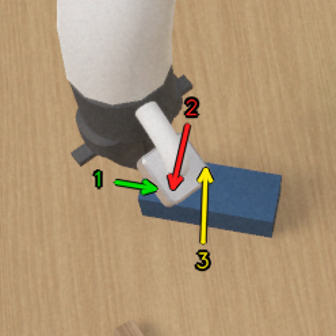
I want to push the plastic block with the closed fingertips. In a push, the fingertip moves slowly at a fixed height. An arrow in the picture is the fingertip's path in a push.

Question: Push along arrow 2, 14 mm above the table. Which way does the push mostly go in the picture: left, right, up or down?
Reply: down

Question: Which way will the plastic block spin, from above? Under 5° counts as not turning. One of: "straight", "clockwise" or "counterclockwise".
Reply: counterclockwise
